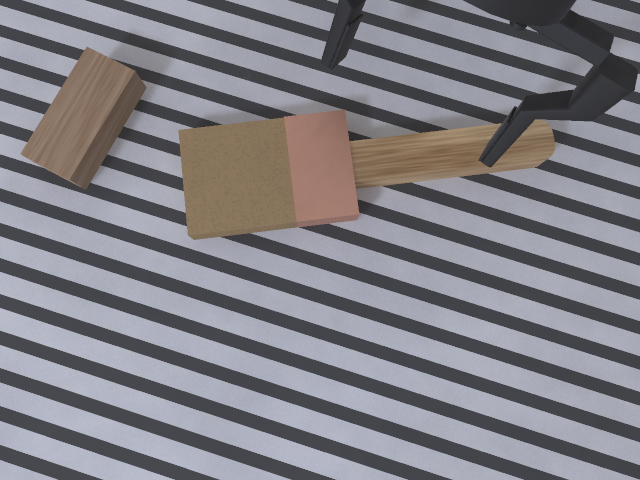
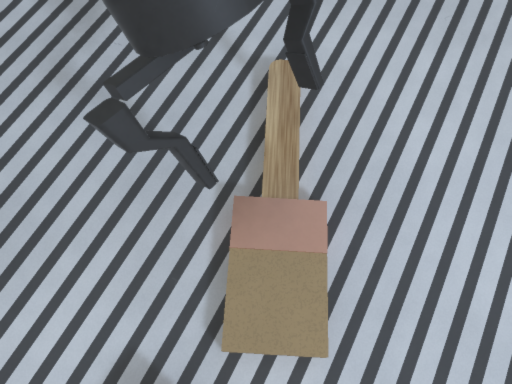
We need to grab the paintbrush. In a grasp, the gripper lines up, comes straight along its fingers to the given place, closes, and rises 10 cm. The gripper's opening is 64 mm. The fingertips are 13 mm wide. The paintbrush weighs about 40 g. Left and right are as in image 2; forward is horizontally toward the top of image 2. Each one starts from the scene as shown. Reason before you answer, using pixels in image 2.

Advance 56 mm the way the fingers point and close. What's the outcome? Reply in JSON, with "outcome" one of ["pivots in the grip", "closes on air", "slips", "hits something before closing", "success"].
Open fingertips: (262, 254) and (340, 172)
Their height above the table: -7 mm
Way in: a finger hits the paintbrush at (232, 215).
Answer: {"outcome": "hits something before closing"}

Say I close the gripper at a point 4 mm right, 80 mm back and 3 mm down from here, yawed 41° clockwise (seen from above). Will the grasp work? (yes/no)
Open fingertips: (188, 325) and (354, 307)
Their height above the table: 35 mm
Way in: clear.
Between the pads: nothing. They close 24 mm short of it.
Answer: no

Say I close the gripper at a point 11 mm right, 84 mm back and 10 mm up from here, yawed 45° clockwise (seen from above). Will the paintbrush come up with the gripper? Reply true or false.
Open fingertips: (205, 326) and (387, 320)
Their height above the table: 48 mm
Way in: clear.
Between the pads: nothing. They close 55 mm to the side of it.
Answer: false

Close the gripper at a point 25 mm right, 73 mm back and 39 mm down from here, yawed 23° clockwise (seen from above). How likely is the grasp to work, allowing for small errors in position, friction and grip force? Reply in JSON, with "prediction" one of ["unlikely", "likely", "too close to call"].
Open fingertips: (250, 337) and (371, 280)
Their height above the table: 0 mm
Way in: a finger hits the paintbrush at (226, 304).
Answer: {"prediction": "unlikely"}

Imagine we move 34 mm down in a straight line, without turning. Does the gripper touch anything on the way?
Path of the gripper's tip: (262, 130) to (260, 164)
Height above the table: 39 mm to 5 mm
After 24 mm, a finger hits the paintbrush at (299, 109).
Answer: Yes

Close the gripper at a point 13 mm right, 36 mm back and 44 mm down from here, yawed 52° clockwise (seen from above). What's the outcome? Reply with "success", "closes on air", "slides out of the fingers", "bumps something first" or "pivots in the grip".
Open fingertips: (224, 229) and (347, 240)
Their height above the table: -5 mm
Way in: a finger hits the table at (358, 217).
Answer: bumps something first
